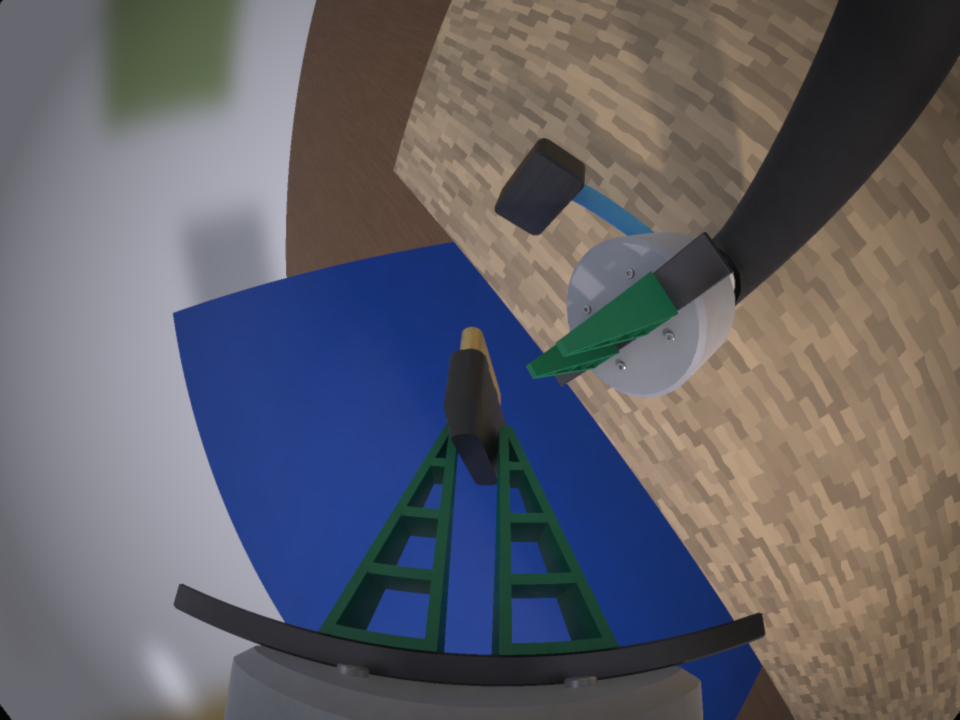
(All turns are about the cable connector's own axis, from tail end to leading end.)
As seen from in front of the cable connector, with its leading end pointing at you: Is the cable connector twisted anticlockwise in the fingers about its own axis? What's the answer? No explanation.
No

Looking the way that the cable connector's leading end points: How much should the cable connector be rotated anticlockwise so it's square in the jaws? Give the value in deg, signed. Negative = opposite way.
-14
